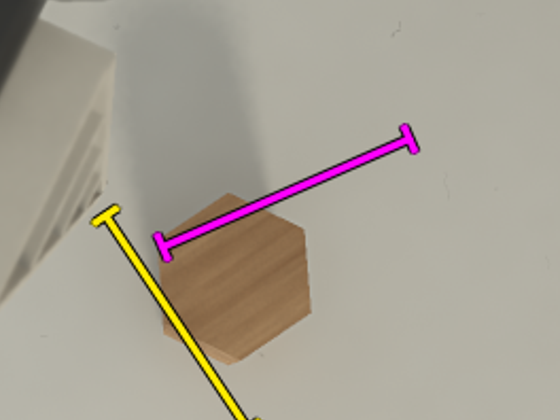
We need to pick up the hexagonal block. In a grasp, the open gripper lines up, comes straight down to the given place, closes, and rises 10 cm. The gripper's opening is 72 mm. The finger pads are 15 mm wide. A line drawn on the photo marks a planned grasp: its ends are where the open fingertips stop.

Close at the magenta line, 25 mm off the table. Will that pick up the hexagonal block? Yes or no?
No
